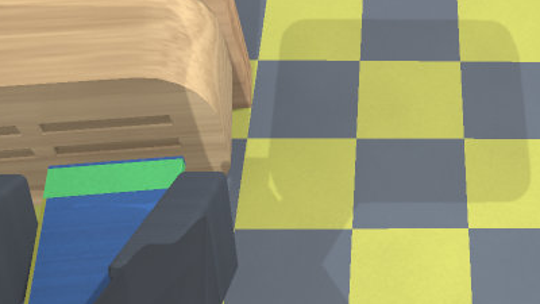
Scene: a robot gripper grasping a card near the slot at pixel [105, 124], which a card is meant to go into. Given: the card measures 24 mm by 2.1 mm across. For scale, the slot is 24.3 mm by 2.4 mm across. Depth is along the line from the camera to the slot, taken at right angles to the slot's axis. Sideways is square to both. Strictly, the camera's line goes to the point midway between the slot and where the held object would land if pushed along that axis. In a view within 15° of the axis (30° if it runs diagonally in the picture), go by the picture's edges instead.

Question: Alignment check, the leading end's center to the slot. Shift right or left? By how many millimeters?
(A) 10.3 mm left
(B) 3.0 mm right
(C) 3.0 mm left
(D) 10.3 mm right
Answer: C
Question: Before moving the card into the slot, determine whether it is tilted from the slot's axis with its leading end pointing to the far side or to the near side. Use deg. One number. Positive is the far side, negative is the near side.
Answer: 0
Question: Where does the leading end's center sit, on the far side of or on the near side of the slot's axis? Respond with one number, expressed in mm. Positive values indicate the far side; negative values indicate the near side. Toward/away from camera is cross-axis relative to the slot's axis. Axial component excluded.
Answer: -3.1
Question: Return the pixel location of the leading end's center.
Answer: [118, 163]
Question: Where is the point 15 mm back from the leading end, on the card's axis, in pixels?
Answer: [110, 230]
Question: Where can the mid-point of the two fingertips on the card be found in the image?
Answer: [113, 223]
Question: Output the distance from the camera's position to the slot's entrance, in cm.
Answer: 16.7 cm
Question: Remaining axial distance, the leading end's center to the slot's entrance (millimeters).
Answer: 11.4 mm
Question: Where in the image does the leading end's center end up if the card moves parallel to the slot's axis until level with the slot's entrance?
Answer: [123, 117]
